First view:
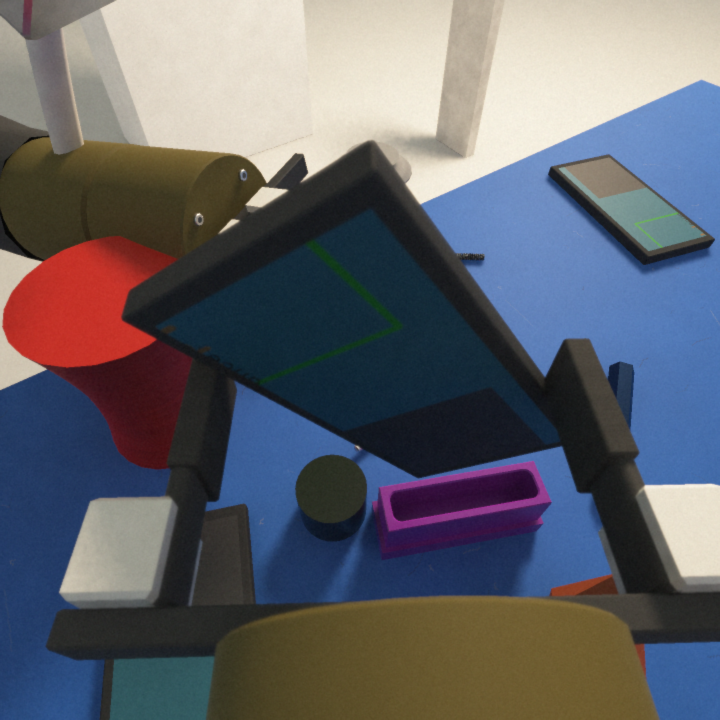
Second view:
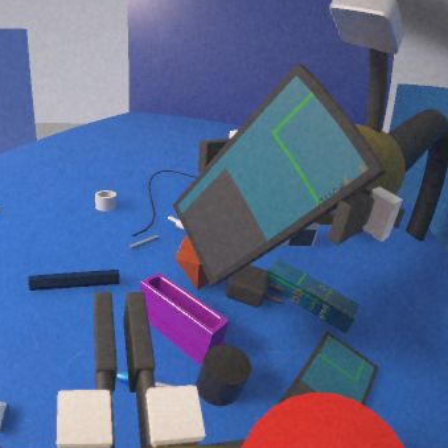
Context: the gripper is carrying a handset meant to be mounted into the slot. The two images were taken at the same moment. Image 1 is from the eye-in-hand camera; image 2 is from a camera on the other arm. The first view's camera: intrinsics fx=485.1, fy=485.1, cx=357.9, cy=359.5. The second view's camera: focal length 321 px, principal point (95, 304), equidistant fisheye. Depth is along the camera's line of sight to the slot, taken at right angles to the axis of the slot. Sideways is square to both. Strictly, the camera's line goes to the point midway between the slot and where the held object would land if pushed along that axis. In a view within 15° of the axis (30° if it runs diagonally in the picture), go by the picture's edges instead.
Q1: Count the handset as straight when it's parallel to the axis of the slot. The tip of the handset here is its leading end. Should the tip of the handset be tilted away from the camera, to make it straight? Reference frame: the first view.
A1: No
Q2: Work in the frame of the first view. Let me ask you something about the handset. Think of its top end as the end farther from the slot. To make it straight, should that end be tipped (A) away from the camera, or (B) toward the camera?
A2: A
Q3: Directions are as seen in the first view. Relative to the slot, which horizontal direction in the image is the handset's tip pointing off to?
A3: Right
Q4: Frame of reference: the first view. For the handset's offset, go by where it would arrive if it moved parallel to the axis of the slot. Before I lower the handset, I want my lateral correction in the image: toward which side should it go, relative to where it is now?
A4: The left.
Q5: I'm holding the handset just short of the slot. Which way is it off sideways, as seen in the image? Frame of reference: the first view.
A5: Right.
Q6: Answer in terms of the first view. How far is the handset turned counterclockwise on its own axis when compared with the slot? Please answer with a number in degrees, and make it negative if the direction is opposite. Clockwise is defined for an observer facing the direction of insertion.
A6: -10.6
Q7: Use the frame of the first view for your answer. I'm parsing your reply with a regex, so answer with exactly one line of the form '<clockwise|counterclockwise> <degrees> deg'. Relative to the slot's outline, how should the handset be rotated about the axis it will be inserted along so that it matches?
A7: counterclockwise 10.6 deg
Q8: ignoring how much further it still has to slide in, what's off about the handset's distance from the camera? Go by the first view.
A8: it's too close
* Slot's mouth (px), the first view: (464, 494)
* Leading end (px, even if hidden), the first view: (490, 451)
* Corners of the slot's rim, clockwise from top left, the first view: (388, 493), (529, 468), (541, 496), (394, 522)
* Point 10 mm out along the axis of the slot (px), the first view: (468, 484)
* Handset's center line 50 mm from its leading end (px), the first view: (422, 396)
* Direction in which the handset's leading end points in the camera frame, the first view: [0.56, 0.43, 0.71]
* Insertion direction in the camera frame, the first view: [0.00, 0.61, 0.79]
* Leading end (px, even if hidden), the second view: (195, 243)
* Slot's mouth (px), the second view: (183, 299)
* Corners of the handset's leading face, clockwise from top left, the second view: (172, 205), (180, 204), (218, 283), (210, 285)
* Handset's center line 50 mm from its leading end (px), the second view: (246, 198)
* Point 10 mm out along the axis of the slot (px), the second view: (185, 288)
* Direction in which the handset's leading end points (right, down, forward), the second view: [-0.30, 0.32, 0.90]
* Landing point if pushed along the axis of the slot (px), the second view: (185, 298)
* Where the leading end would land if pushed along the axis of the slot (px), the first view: (467, 501)
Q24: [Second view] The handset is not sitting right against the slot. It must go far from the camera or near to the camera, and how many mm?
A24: Near to the camera, by 2 mm.
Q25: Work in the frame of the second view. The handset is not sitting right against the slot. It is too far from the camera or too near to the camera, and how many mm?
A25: Too far from the camera, by 2 mm.
